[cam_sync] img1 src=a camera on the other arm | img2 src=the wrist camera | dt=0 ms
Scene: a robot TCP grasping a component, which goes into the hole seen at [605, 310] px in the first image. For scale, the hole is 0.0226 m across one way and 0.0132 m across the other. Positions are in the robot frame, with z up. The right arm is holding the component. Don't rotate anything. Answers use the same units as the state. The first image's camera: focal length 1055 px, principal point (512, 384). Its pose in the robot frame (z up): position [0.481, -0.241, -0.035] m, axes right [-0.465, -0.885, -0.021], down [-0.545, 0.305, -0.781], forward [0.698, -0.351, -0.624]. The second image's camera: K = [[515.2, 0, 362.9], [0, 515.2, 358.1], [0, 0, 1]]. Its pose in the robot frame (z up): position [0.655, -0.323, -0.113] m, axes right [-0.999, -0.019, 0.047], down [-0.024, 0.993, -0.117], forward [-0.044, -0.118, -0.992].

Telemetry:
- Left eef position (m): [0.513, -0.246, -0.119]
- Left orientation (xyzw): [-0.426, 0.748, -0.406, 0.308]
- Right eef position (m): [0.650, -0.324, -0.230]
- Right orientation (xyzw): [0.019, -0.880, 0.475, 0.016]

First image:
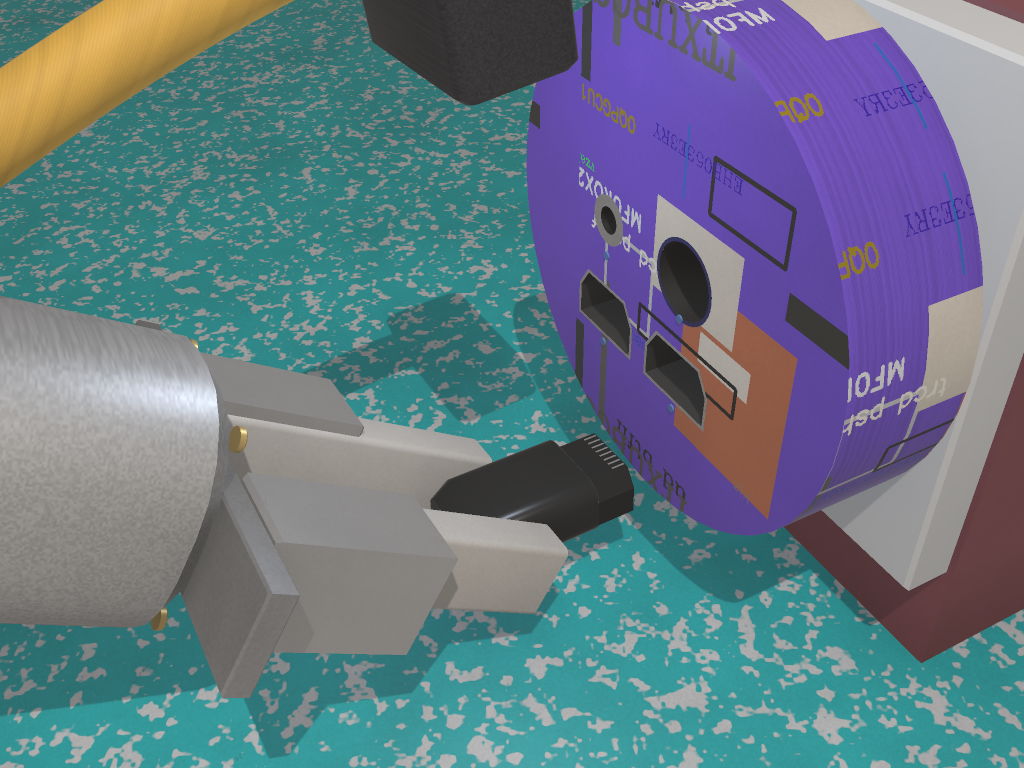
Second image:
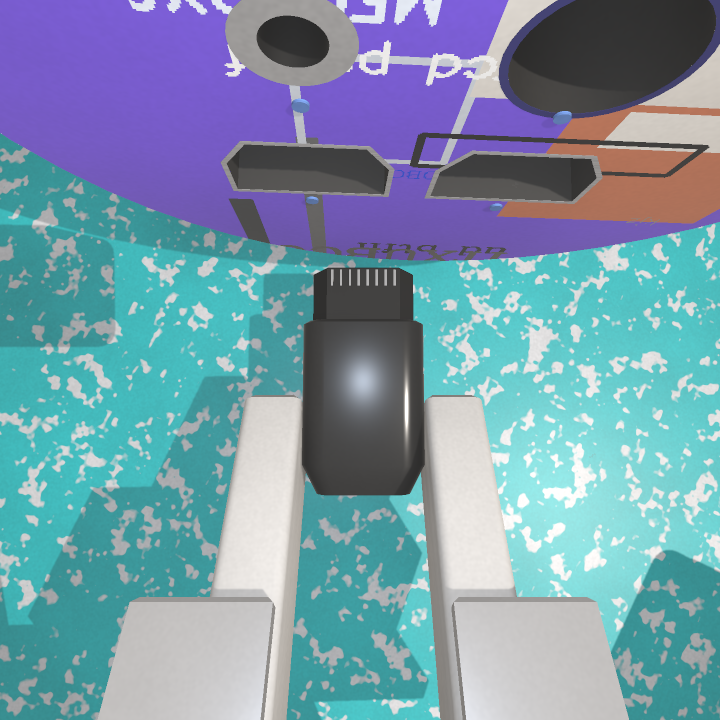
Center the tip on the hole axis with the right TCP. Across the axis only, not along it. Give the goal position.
[0.660, -0.324, -0.187]

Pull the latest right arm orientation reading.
[0.019, -0.880, 0.475, 0.016]
